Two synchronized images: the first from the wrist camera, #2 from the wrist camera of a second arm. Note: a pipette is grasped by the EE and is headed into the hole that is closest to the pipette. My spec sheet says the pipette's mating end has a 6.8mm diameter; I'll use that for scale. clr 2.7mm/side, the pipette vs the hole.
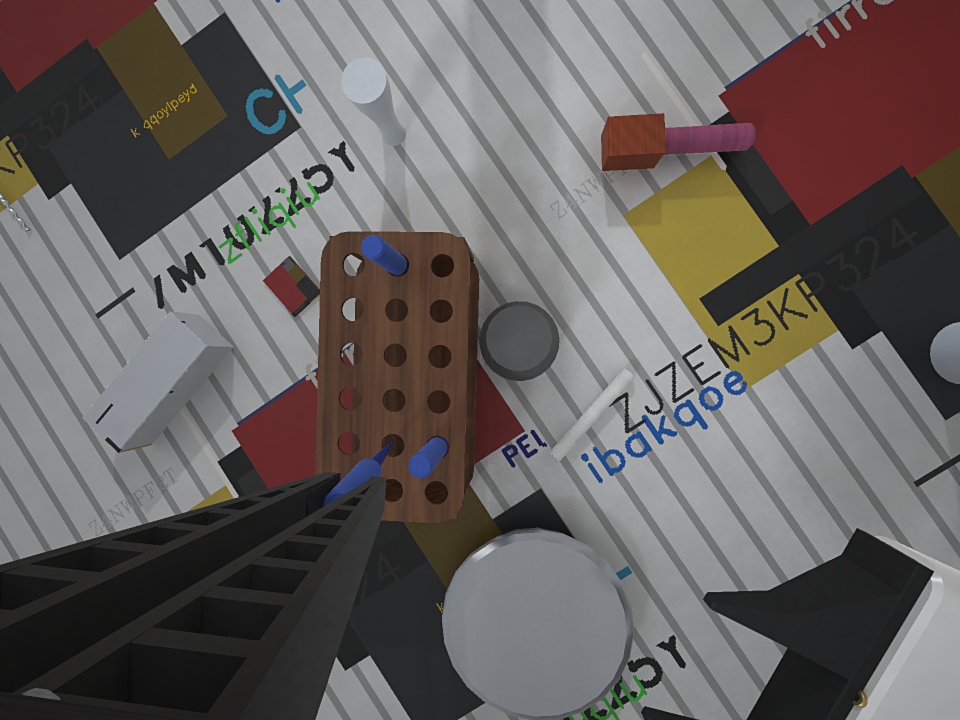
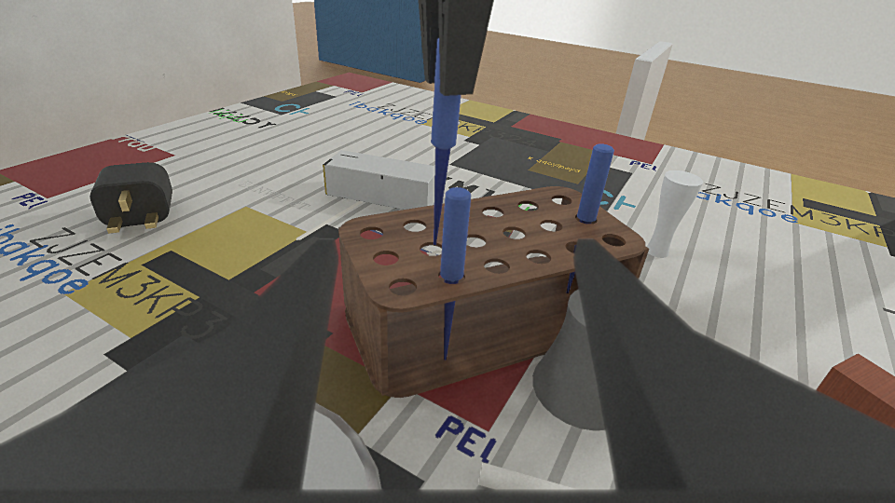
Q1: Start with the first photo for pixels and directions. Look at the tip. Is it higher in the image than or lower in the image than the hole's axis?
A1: higher
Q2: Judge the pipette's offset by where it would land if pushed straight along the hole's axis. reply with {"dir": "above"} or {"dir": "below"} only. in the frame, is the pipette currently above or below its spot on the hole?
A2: {"dir": "above"}
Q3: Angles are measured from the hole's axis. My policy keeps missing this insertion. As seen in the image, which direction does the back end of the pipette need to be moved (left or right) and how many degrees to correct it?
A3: Left, 6 degrees
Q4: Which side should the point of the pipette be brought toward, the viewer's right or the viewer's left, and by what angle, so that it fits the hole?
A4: The viewer's right, 6°
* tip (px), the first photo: (391, 443)
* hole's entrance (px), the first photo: (392, 445)
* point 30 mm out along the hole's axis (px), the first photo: (375, 457)
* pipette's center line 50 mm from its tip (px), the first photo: (370, 468)
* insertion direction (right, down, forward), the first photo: [0.08, 0.00, 1.00]
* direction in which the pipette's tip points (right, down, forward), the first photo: [-0.02, -0.02, 1.00]
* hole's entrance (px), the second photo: (431, 248)
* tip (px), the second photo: (434, 244)
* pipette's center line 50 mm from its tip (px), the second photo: (442, 152)
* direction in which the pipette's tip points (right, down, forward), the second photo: [-0.08, 0.77, 0.63]
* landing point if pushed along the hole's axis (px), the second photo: (434, 248)
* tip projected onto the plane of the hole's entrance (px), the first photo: (392, 442)
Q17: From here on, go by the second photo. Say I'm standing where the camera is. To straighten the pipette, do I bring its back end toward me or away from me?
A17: Away
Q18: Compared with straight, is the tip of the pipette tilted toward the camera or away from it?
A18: The tip is tilted 6° away from the camera.
